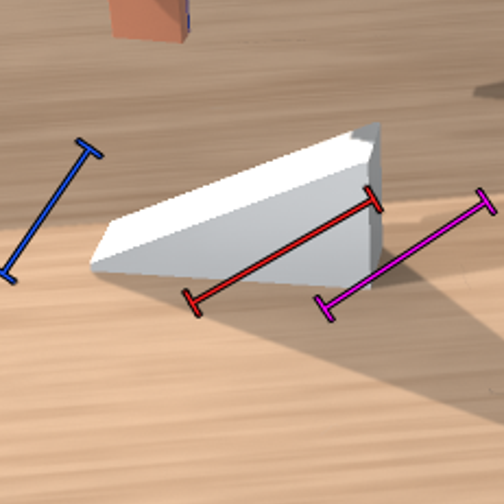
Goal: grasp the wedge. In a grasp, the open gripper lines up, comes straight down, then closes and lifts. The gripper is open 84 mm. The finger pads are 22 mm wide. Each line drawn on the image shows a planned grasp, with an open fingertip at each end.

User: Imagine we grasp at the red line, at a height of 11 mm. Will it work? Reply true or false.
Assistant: true
